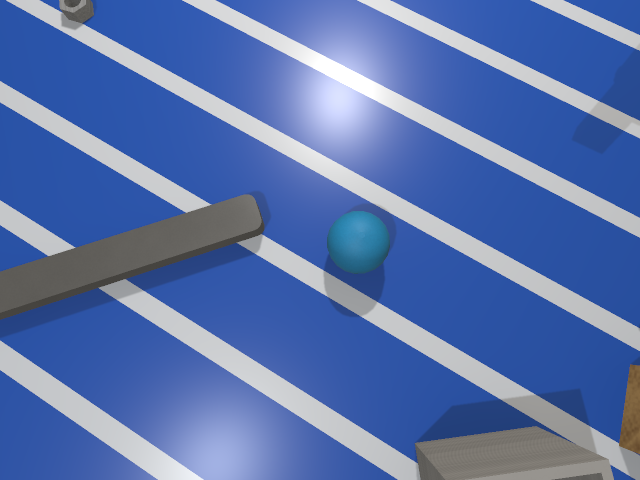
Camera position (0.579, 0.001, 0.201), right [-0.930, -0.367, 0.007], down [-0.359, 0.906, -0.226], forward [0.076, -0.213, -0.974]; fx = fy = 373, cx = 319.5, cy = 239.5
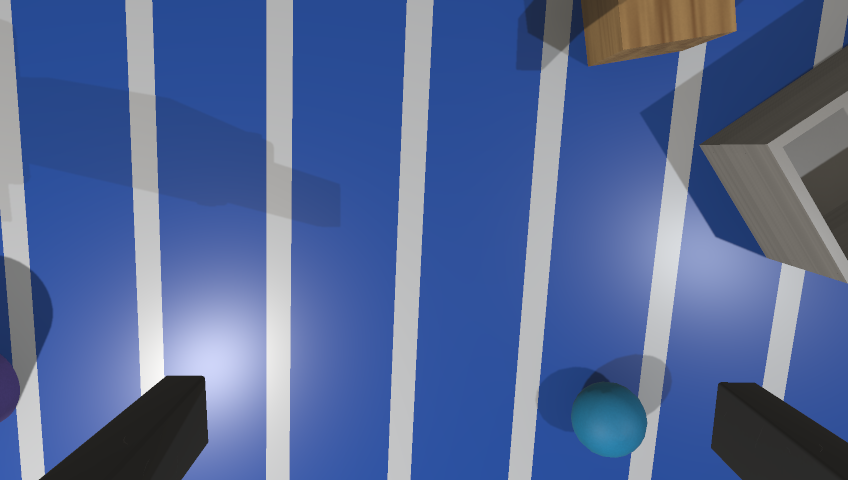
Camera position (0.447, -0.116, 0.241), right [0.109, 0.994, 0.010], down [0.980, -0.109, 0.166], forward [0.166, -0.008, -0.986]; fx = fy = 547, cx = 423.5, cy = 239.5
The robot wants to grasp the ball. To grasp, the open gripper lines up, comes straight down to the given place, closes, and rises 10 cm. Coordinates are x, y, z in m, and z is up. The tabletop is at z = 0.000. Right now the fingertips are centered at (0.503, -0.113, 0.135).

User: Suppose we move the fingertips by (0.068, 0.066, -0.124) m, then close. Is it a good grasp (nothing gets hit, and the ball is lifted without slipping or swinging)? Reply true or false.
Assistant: true

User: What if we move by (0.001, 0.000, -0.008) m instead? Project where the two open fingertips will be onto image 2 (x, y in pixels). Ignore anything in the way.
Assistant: (220, 398) and (696, 404)

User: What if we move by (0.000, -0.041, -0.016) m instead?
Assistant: (63, 396) and (509, 401)
